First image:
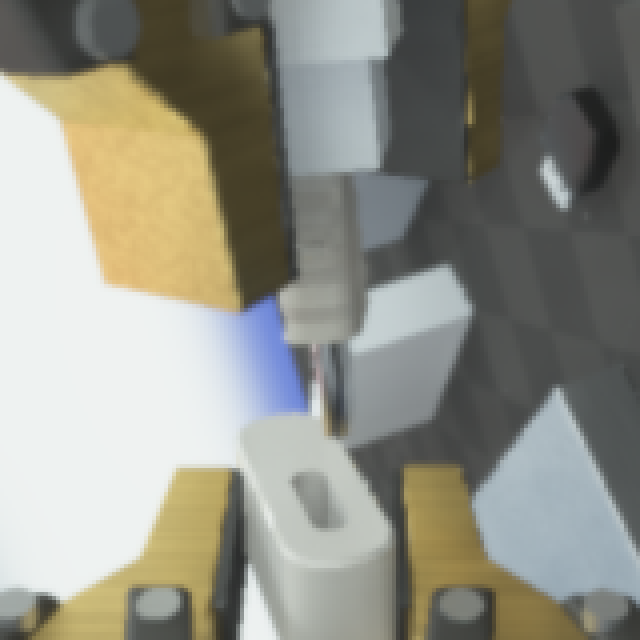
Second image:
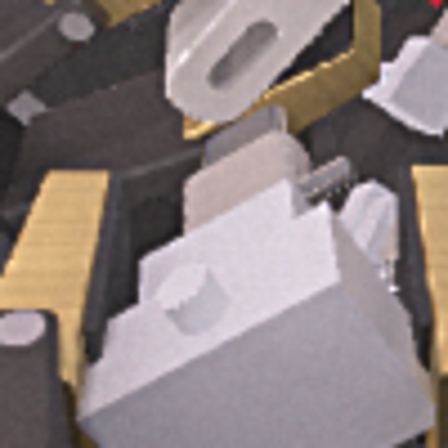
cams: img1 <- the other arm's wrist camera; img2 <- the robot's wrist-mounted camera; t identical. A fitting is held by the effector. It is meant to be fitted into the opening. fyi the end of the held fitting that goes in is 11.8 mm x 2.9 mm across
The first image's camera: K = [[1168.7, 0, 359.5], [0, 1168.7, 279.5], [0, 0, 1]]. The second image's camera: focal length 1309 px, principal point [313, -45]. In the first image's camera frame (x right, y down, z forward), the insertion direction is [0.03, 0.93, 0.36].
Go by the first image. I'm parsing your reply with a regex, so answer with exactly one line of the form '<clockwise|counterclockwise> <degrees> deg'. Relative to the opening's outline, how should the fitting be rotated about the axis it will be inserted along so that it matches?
counterclockwise 21 deg

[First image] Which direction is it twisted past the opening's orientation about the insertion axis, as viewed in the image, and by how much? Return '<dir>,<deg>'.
clockwise,21

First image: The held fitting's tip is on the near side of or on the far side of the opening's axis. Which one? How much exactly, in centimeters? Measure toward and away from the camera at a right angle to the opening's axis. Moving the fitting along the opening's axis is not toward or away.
0.2 cm to the near side

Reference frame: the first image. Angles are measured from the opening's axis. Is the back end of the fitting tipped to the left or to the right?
left

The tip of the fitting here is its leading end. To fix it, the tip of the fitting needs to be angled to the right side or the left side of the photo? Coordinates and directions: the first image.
It needs to be angled to the left side.

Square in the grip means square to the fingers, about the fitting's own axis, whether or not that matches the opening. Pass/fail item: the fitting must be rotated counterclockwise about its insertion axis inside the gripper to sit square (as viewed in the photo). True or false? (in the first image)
False

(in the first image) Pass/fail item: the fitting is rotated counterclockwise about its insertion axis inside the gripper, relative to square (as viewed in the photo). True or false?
True

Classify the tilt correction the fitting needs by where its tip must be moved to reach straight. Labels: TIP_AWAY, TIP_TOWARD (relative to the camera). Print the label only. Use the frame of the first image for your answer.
TIP_AWAY

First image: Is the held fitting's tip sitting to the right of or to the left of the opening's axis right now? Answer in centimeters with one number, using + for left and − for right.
-0.3

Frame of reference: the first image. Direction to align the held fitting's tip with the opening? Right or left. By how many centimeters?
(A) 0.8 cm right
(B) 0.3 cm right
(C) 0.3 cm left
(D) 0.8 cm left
C
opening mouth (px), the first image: [319, 499]
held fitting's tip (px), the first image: [340, 417]
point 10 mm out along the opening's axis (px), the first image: [315, 422]
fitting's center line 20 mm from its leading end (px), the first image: [319, 242]
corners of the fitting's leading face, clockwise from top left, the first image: [333, 398], [356, 397], [348, 437], [322, 438]
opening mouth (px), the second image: [242, 56]
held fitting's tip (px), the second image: [244, 128]
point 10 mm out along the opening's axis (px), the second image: [243, 100]
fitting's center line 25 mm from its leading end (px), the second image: [251, 245]
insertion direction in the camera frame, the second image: [-0.06, -0.50, 0.86]
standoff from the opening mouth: 1.2 cm
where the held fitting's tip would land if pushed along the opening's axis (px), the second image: [243, 77]
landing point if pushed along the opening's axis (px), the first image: [344, 507]

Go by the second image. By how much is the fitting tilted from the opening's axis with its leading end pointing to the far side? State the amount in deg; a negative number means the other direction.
6

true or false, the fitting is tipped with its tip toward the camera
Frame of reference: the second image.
false
